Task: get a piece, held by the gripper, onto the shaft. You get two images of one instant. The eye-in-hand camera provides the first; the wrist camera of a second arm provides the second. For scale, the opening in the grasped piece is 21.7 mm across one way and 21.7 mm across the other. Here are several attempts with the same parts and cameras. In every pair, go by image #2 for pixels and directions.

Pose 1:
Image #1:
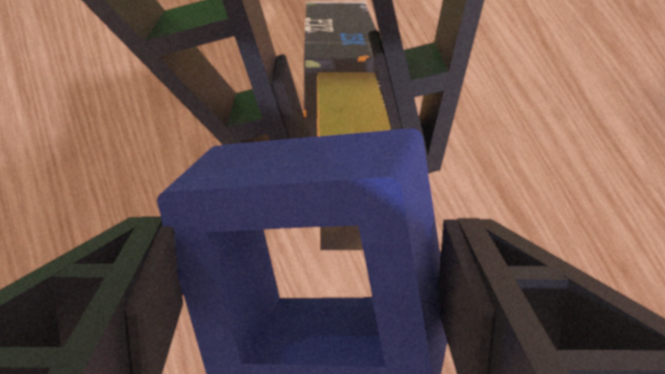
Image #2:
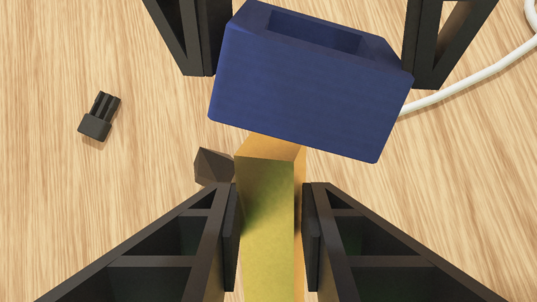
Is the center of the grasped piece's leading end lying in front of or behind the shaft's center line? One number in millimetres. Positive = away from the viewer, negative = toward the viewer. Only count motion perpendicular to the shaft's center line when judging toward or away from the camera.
-2
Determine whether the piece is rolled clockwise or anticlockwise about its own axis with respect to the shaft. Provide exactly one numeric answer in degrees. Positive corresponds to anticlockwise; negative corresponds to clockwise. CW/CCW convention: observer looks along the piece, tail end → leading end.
11
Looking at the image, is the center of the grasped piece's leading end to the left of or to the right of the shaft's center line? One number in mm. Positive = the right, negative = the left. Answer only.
6

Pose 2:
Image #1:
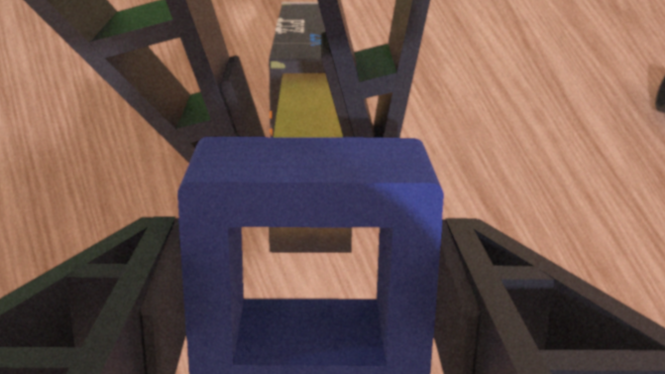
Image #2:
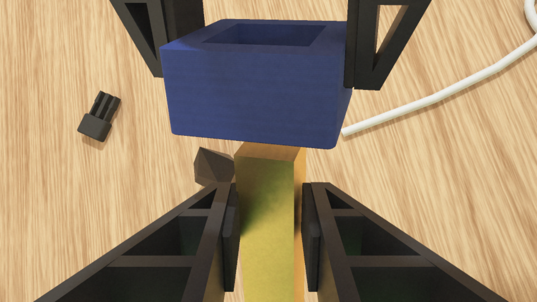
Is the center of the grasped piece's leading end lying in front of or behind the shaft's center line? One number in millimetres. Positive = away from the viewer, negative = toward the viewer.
0
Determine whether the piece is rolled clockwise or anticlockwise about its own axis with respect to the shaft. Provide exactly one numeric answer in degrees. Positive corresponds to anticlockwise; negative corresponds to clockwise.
0
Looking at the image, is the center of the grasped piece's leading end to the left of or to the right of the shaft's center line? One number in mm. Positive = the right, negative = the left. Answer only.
0

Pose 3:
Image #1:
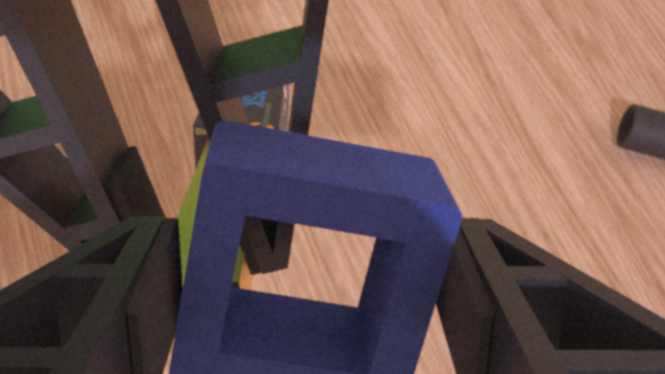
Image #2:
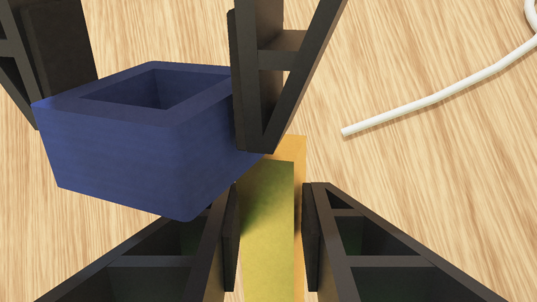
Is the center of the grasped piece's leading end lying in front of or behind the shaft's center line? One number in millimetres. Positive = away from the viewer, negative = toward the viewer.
-7
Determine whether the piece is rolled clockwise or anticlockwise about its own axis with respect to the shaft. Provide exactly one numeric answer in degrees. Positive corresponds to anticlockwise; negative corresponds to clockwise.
-11
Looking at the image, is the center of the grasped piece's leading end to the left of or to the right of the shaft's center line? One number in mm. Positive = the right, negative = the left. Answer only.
-23

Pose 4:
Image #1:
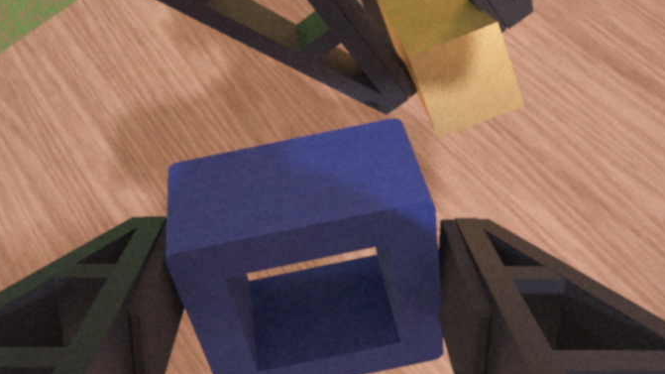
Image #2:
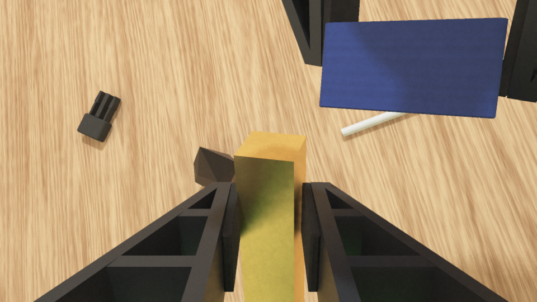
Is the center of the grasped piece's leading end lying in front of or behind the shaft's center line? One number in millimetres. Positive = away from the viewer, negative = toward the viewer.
6
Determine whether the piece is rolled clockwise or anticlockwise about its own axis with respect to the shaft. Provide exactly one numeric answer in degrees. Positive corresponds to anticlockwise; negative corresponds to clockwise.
-12
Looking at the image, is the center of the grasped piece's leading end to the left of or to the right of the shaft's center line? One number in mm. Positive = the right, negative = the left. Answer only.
33

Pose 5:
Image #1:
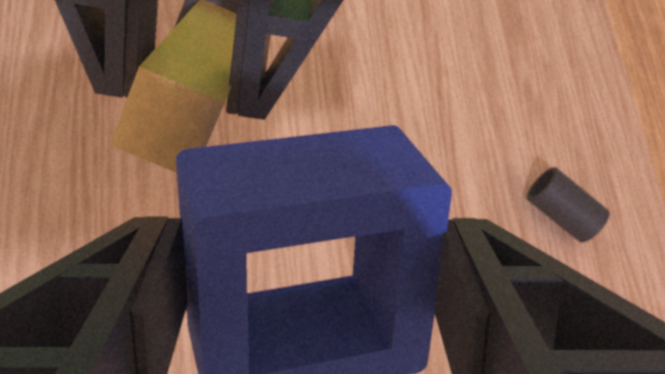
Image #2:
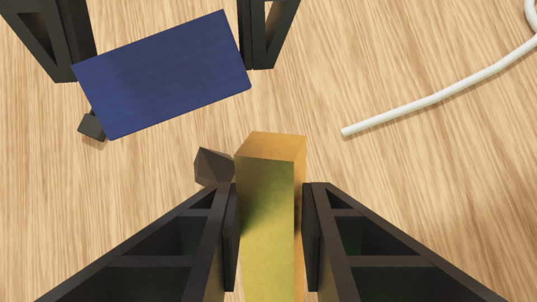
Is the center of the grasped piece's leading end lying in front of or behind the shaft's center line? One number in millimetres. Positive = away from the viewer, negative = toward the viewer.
15
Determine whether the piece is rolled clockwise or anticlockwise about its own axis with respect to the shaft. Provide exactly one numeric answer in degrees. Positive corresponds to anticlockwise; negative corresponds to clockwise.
24
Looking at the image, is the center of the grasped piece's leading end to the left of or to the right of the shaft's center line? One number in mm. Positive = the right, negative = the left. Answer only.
-21

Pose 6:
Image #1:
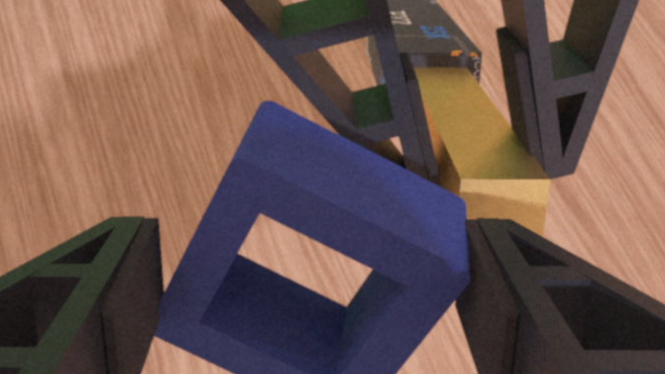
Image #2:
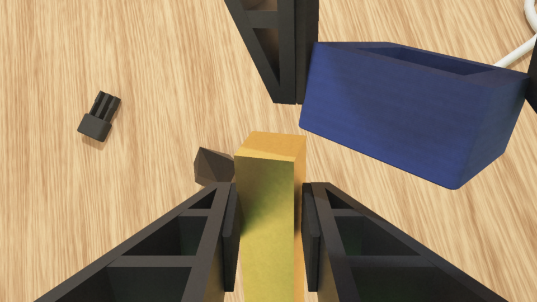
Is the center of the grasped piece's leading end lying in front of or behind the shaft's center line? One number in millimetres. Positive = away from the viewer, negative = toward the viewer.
-3
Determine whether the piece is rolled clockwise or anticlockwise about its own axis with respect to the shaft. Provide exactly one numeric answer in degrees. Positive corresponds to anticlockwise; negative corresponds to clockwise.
-26
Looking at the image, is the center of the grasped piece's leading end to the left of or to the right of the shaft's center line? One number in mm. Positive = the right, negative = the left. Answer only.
30
